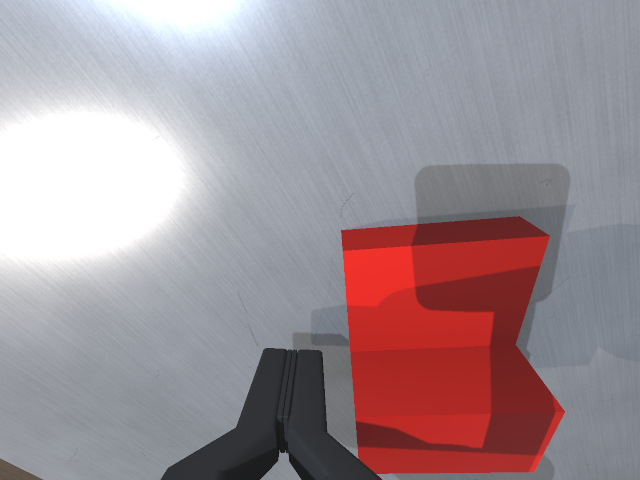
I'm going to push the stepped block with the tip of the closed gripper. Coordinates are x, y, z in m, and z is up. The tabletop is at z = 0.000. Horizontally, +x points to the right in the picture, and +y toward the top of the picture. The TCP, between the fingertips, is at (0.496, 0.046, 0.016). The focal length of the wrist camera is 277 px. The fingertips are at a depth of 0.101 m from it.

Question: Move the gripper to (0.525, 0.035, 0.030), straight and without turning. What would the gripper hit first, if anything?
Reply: The stepped block
